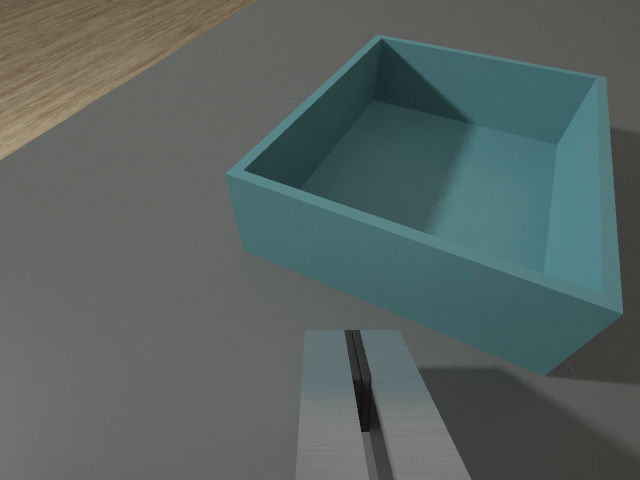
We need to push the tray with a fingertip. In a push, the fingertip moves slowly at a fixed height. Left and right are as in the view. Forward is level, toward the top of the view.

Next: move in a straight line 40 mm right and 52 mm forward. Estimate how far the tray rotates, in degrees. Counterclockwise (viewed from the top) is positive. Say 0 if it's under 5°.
15
